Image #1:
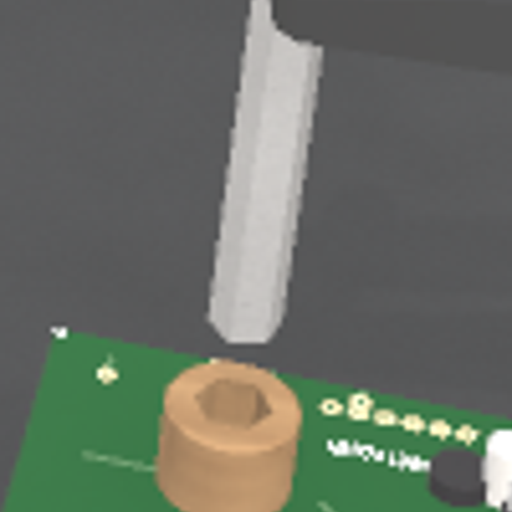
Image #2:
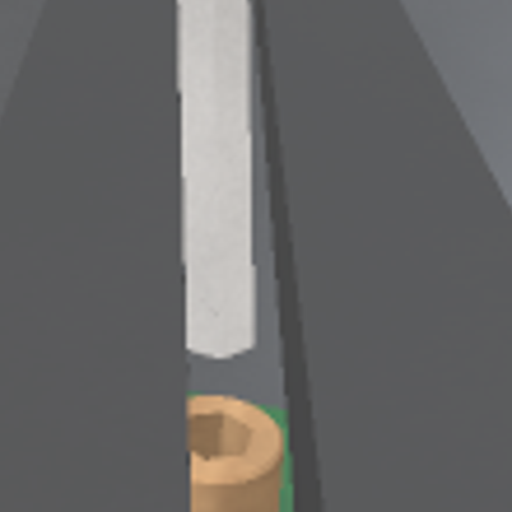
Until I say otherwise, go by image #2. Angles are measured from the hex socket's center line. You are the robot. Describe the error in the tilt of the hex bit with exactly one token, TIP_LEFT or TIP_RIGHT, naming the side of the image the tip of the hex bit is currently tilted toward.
TIP_RIGHT
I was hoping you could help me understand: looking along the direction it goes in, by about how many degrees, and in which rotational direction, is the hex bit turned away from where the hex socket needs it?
14° counterclockwise
